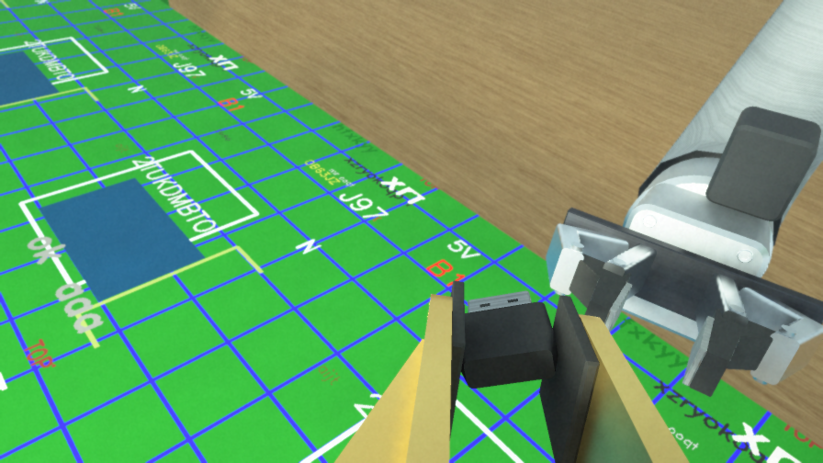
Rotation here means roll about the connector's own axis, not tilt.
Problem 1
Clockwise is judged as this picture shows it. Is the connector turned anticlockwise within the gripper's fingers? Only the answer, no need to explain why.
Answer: yes
